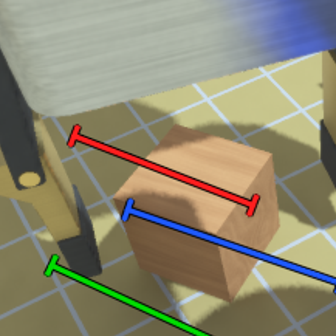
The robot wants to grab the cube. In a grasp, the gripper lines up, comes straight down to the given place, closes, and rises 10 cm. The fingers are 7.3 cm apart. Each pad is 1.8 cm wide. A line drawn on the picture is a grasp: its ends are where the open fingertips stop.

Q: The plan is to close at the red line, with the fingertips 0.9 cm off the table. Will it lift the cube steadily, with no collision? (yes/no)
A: no
